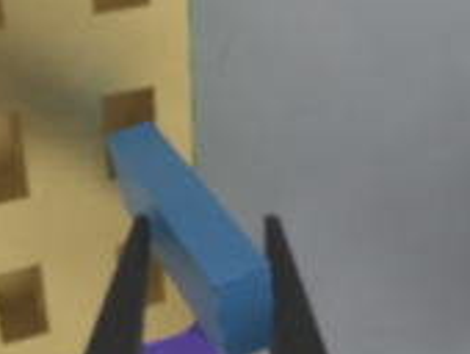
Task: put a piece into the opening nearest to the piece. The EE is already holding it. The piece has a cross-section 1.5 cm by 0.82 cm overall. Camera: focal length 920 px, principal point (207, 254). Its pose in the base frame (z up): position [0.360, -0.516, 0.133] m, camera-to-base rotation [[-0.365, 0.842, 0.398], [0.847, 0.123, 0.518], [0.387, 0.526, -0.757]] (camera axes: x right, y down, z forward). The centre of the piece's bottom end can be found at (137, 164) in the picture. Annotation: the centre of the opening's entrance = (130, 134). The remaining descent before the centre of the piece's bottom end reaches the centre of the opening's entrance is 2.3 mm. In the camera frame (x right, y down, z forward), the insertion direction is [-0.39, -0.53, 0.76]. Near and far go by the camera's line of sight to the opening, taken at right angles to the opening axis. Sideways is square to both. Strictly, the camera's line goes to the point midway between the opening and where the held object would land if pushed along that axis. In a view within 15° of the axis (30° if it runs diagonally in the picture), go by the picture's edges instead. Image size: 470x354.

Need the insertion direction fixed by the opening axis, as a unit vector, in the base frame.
[0.00, 0.00, -1.00]

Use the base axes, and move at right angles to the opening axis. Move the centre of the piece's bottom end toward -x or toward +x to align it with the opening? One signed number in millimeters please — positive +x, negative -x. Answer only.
-4.4

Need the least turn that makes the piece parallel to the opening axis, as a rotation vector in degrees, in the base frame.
[0, 0, 0]

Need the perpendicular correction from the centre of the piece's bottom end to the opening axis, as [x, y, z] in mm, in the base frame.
[-4.4, -2.1, 0.0]

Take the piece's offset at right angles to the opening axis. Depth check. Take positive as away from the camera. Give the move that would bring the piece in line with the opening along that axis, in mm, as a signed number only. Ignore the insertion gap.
-4.3

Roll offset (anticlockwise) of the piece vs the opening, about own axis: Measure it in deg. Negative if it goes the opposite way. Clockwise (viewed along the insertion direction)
7.8

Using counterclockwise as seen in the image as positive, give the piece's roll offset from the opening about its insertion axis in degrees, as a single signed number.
7.8

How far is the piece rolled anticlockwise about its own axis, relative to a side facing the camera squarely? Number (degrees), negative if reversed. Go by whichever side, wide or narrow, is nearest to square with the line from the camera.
-20.0

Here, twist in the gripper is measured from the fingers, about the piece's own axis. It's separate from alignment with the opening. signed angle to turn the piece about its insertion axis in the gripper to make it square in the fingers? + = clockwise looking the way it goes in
+9.2°
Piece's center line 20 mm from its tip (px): (179, 222)
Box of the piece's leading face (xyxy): [106, 120, 166, 207]
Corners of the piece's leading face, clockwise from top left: (106, 135), (151, 120), (166, 192), (123, 207)
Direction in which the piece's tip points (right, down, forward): [-0.39, -0.53, 0.76]
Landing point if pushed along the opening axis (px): (133, 159)
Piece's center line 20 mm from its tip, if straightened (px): (179, 222)
